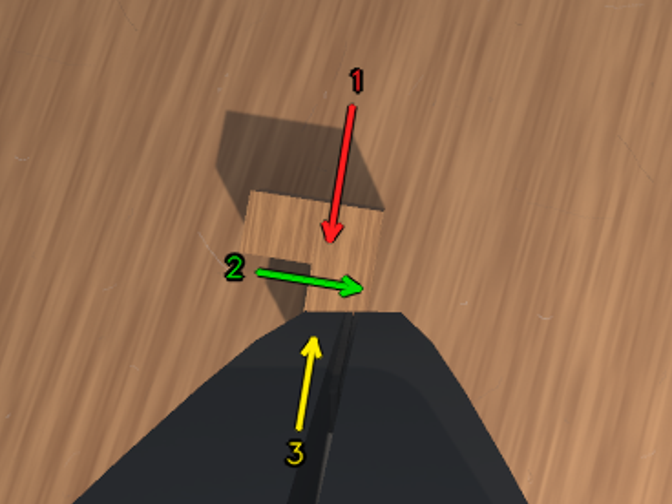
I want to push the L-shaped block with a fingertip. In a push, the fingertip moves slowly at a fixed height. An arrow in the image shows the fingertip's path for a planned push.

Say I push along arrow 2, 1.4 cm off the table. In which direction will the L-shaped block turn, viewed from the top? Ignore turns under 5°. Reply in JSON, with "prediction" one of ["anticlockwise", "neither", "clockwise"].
{"prediction": "anticlockwise"}
